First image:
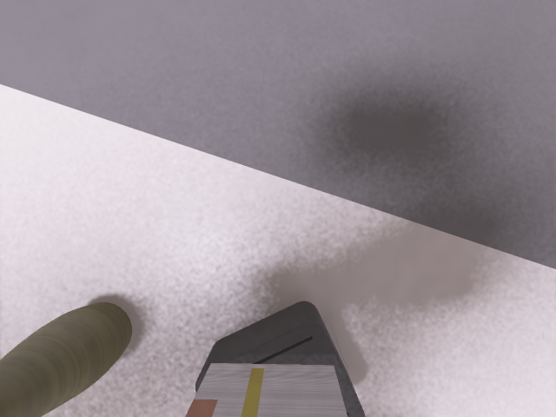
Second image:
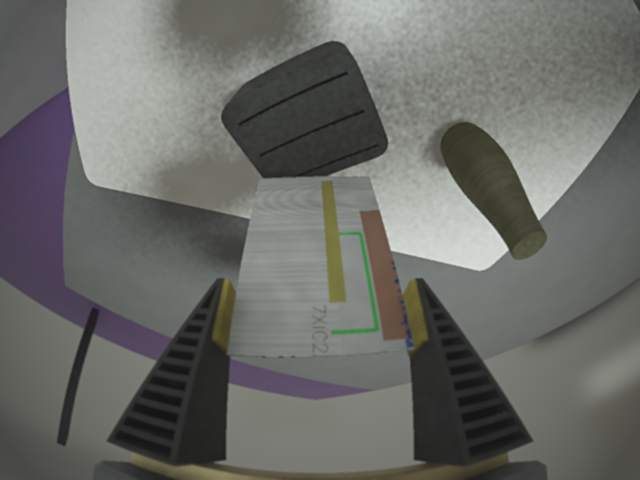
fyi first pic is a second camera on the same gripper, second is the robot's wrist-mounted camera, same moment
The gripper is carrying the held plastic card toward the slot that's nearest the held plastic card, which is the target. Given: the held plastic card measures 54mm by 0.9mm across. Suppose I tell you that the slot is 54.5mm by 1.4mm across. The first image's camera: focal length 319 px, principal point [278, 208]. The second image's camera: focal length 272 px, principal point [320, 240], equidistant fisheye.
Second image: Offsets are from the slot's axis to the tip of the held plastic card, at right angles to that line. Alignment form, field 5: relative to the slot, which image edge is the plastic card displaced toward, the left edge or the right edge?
Left edge
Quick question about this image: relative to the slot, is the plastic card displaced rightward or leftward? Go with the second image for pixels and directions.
It's displaced leftward.
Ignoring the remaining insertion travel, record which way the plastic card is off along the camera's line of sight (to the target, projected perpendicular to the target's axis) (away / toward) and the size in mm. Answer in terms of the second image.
Away, 2.6 mm
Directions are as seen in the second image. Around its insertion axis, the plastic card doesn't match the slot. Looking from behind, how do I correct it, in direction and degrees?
Counter-clockwise by 25°
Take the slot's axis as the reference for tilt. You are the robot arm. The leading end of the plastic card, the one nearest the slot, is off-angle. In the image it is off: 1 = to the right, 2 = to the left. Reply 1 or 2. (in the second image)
2
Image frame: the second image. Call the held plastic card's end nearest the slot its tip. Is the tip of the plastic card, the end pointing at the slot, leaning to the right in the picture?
No
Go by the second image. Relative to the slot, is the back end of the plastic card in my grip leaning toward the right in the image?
Yes
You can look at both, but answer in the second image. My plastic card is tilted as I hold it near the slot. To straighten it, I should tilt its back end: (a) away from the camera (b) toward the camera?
a
